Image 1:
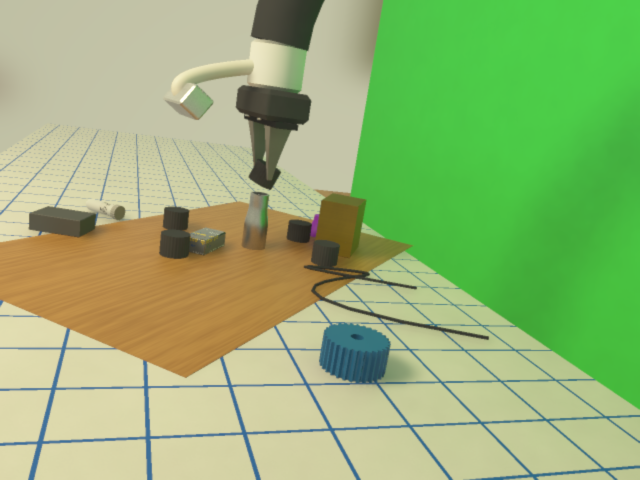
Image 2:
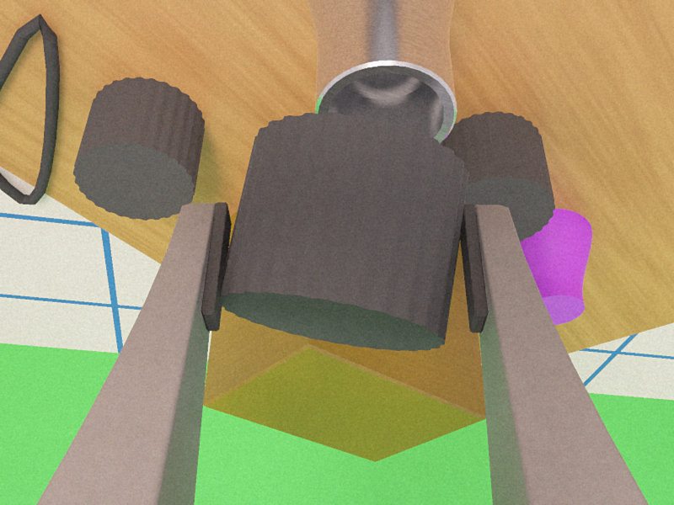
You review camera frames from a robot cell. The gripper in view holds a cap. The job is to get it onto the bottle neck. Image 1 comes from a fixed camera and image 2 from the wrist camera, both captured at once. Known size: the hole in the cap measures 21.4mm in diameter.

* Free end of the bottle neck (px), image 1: (260, 193)
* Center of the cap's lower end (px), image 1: (259, 183)
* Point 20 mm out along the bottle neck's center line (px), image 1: (262, 174)
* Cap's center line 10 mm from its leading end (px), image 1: (264, 174)
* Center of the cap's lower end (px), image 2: (360, 164)
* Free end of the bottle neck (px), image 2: (385, 118)
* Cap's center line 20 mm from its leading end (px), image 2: (331, 318)
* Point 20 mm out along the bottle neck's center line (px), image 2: (390, 234)
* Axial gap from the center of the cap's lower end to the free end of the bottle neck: 11.5 mm
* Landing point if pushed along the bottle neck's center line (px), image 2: (360, 100)
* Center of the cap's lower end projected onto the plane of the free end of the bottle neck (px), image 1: (258, 194)
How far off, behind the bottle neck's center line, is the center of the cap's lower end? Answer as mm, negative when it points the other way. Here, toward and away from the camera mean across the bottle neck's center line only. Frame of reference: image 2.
-3.4
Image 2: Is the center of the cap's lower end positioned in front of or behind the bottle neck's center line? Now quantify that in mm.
In front, 3.4 mm
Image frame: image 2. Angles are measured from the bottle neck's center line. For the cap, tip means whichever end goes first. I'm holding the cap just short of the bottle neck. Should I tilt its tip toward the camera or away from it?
Away from the camera.
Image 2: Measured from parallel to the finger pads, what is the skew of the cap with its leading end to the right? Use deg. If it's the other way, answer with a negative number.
+10
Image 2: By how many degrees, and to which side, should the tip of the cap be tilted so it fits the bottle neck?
11° to the left
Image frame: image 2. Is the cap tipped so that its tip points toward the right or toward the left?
Its tip points toward the right.
